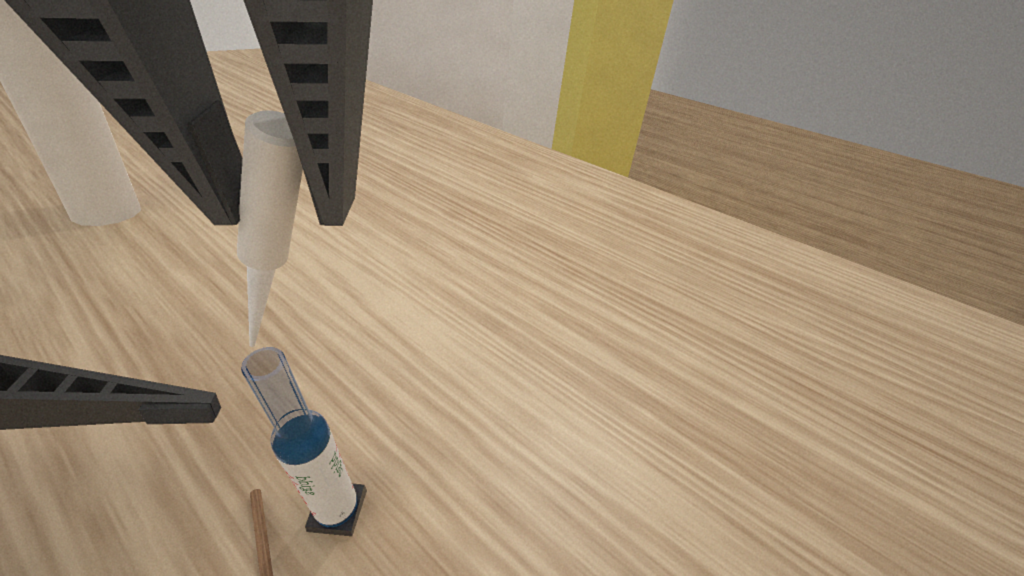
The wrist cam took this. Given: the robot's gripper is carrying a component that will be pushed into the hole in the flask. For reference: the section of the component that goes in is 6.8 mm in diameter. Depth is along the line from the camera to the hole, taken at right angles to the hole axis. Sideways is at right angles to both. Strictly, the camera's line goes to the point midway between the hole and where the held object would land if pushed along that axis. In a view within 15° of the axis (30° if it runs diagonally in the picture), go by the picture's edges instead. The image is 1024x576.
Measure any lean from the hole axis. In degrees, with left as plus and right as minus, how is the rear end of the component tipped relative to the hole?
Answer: -16°
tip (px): (252,345)
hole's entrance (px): (263,362)
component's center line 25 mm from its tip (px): (258,289)
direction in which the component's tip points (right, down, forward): [-0.42, 0.64, 0.64]
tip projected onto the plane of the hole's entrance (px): (262,364)
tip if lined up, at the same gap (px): (253,343)
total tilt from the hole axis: 20°
